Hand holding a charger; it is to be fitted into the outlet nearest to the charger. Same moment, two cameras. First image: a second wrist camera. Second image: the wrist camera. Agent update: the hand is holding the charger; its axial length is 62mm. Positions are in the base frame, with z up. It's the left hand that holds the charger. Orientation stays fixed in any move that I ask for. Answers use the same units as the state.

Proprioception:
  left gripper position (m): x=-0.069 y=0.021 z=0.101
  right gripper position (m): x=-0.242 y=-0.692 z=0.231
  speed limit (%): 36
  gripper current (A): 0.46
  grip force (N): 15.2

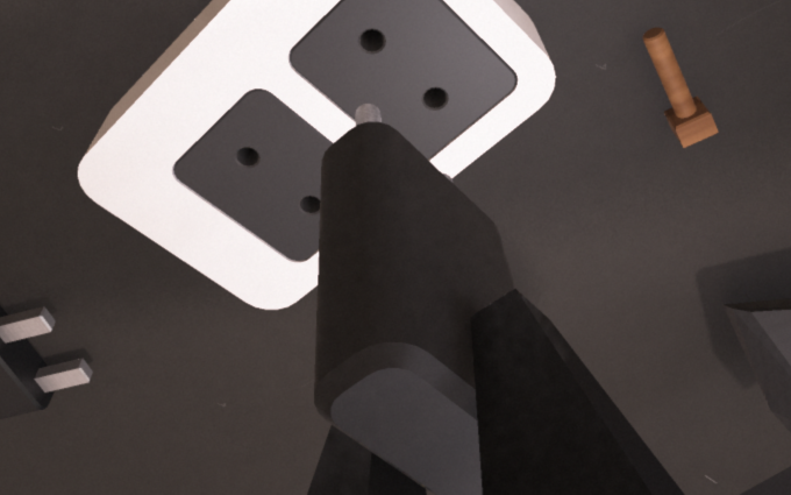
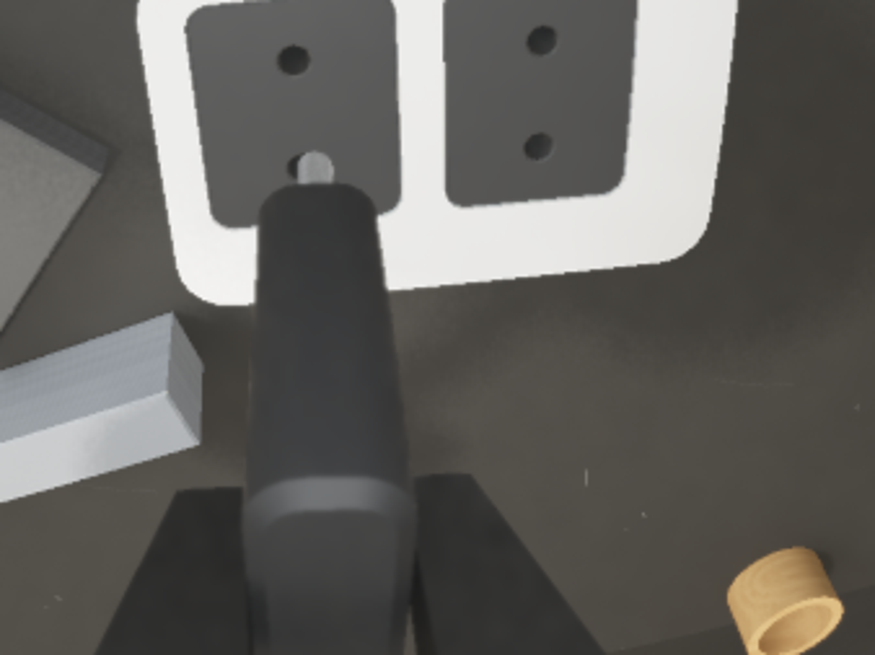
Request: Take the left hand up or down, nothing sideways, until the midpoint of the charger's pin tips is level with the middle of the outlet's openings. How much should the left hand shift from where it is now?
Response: x=0.000 y=0.000 z=-0.032
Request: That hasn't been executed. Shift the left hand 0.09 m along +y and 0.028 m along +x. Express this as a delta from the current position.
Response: x=0.028 y=0.090 z=0.000
